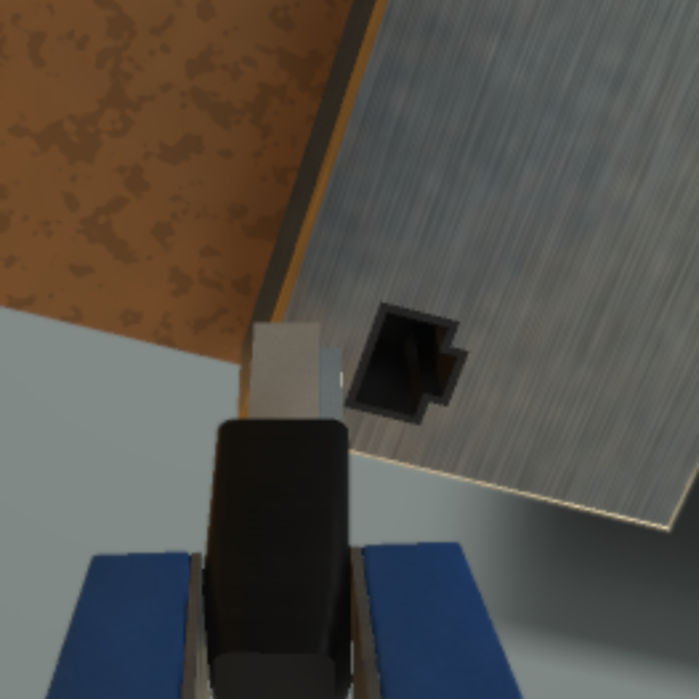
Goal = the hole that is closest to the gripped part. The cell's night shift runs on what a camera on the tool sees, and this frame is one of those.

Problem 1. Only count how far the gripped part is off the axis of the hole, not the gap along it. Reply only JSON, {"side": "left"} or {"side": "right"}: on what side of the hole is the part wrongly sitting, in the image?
{"side": "left"}
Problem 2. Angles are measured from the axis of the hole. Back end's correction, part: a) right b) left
a
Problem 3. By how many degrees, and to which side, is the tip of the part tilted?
2° to the right
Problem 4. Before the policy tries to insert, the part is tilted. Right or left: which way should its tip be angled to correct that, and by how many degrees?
Left, 2 degrees
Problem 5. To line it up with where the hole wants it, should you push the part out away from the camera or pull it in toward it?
Push out
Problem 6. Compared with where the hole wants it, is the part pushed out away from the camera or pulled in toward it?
Pulled in
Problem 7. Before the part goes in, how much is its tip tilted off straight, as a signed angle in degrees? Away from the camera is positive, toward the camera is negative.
-9°
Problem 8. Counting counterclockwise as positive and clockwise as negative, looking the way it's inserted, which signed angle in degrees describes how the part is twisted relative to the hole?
18°
